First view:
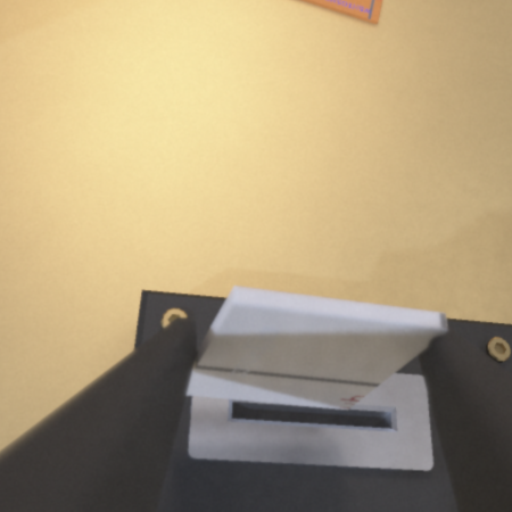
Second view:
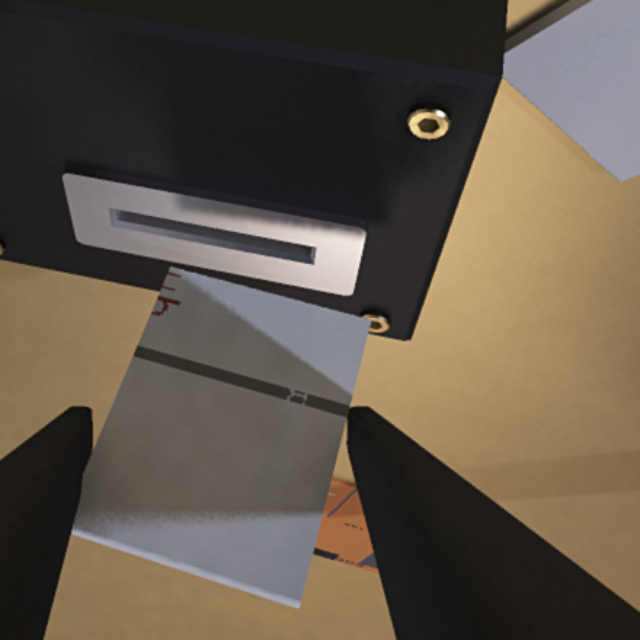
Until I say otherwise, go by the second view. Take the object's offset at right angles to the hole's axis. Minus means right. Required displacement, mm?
8.5 mm
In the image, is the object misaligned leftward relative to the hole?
No
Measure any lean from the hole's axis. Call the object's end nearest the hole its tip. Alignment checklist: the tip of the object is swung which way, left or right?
right
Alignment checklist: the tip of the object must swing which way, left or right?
left
